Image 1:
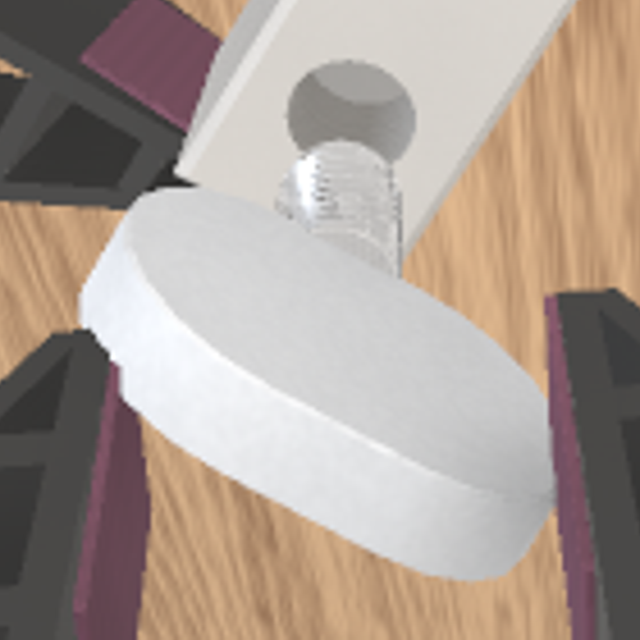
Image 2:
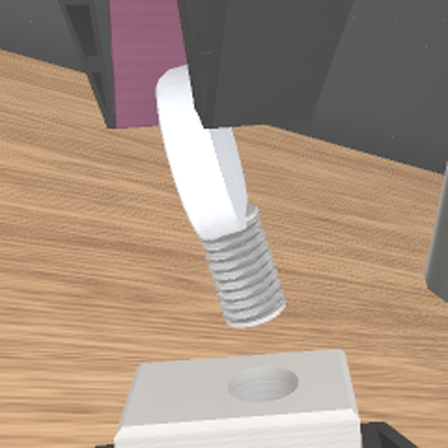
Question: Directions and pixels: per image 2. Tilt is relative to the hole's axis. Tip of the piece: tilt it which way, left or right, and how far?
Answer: 12.2° to the left
